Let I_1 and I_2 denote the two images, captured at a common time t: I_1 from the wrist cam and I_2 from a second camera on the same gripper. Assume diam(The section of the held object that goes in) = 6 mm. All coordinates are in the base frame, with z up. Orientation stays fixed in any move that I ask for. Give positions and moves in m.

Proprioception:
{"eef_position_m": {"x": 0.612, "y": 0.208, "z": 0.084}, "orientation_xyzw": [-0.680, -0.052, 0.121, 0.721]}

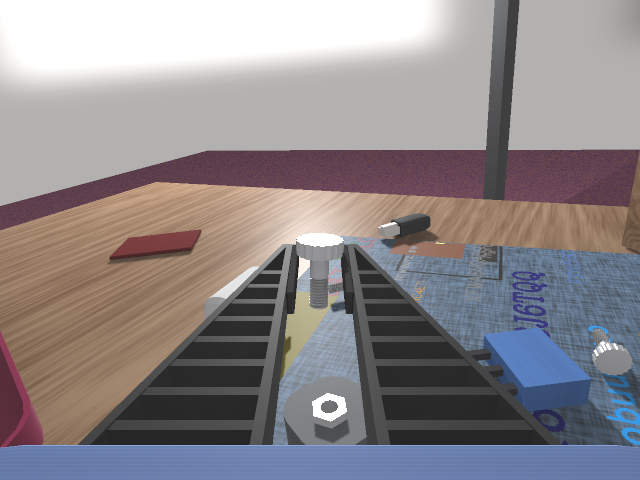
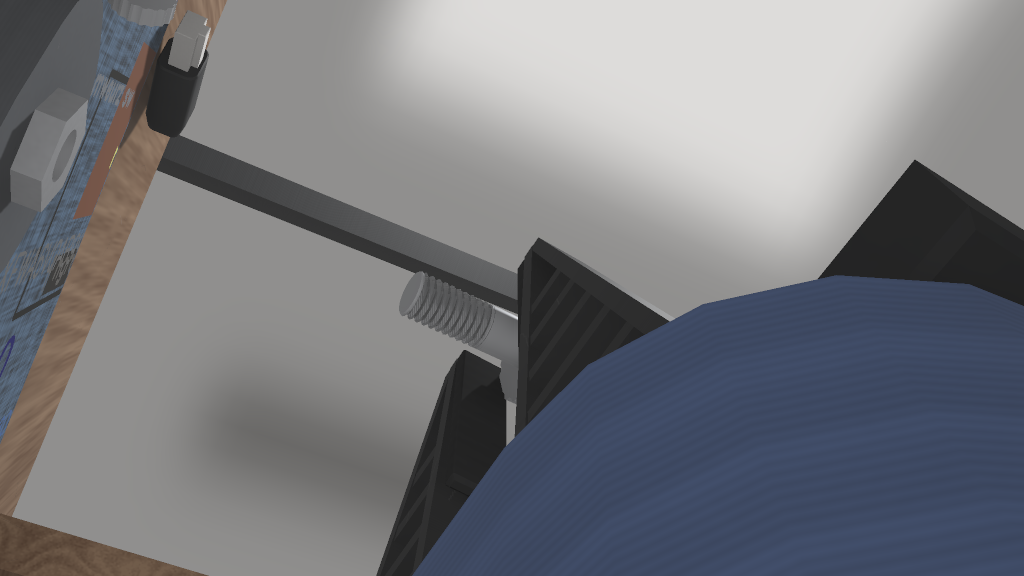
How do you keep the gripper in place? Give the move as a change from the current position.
{"x": 0.000, "y": 0.000, "z": 0.000}

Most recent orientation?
[-0.680, -0.052, 0.121, 0.721]

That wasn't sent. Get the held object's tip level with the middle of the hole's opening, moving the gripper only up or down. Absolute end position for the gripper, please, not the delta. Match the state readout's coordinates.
{"x": 0.612, "y": 0.208, "z": 0.043}
